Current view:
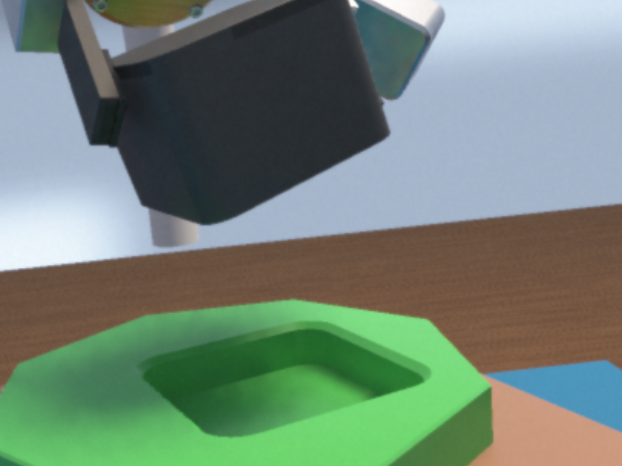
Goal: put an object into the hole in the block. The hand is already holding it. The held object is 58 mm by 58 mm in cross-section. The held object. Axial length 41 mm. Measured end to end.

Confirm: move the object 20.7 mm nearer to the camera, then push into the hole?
Not yet. Tilt the object's back end 14.7 degrees to the right and 7.3 degrees further from the camera, pivoting on its lower end. Then make that move, and push it straight in.

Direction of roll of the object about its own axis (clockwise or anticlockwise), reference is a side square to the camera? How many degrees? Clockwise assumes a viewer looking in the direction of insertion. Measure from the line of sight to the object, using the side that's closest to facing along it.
23.8 degrees anticlockwise

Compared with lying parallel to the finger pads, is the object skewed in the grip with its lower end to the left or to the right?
right
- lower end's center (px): [258, 170]
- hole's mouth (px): [275, 369]
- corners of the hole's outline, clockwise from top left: [133, 363], [313, 319], [438, 375], [221, 440]
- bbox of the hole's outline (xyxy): [133, 319, 438, 440]
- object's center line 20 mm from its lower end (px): [233, 102]
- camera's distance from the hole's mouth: 22.1 cm
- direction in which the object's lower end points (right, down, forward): [0.35, 0.89, 0.30]
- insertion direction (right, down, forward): [0.10, 0.97, 0.20]
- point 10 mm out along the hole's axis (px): [272, 333]
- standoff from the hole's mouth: 50.6 mm
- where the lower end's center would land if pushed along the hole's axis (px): [274, 342]
